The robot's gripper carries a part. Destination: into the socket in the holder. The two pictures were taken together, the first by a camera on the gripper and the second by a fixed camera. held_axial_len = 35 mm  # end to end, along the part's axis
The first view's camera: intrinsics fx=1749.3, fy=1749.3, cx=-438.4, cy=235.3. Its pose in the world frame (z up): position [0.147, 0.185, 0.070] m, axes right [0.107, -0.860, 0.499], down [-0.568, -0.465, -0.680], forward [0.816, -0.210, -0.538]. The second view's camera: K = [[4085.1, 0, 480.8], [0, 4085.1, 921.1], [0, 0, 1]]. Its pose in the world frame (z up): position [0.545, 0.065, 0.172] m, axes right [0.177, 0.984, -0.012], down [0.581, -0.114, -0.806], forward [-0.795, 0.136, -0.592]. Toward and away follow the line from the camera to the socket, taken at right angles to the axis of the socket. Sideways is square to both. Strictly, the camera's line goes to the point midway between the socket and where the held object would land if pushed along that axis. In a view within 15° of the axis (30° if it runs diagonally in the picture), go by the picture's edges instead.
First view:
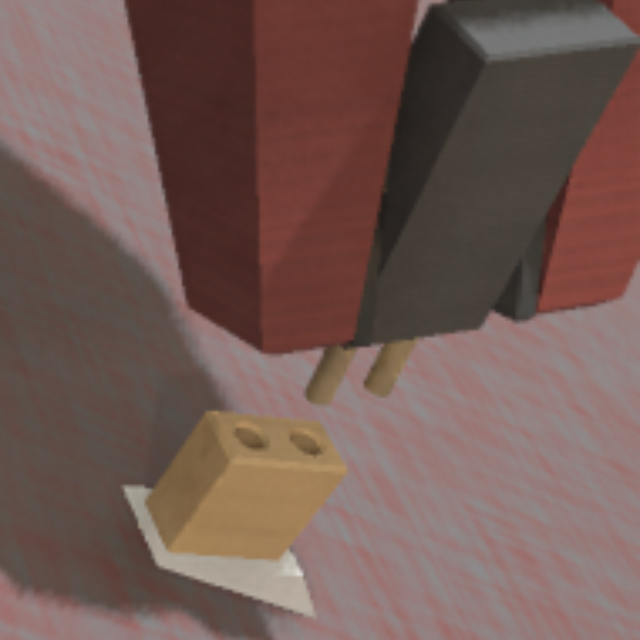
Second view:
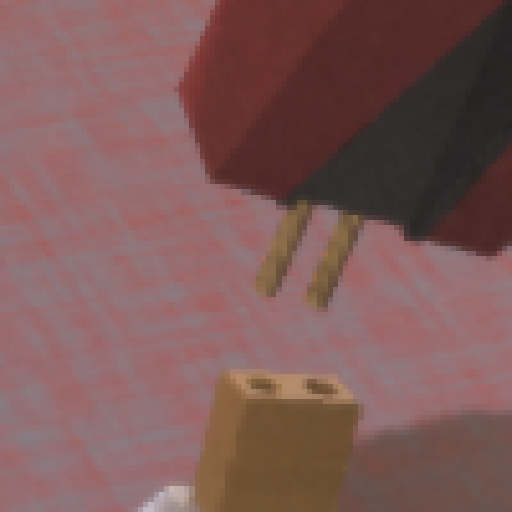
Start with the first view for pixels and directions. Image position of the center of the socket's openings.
[278, 438]
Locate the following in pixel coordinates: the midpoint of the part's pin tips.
[347, 391]
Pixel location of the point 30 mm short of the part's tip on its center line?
[504, 82]
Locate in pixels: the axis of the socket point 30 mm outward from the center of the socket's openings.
[493, 146]
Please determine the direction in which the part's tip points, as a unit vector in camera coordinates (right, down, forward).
[-0.03, 0.73, 0.68]
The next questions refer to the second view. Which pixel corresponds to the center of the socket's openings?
[292, 386]
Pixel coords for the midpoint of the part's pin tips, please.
[289, 298]
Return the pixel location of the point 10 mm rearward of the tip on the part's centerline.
[339, 184]
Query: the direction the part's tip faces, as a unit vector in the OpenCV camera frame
[-0.41, 0.84, 0.35]
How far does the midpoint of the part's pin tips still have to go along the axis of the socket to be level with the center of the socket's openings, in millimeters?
7 mm
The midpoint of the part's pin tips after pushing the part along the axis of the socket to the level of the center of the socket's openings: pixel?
[269, 378]
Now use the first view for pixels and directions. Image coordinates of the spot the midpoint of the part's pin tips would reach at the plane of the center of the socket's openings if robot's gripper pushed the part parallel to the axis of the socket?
[302, 452]
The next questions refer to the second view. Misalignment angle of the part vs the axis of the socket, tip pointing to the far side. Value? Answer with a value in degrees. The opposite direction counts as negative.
-7
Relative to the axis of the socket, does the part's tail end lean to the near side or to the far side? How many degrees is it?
Far side, 7 degrees
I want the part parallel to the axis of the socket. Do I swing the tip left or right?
Right
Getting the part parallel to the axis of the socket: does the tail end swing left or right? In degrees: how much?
Left, 10 degrees
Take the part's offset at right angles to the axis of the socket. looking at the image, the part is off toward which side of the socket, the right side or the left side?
the left side
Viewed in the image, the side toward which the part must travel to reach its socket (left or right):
Right
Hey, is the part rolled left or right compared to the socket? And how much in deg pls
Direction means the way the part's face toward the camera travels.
Right, 7 degrees
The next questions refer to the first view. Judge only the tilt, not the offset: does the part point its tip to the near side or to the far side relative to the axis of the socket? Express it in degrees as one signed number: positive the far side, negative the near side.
9
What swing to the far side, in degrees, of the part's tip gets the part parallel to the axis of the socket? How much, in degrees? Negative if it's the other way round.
-9
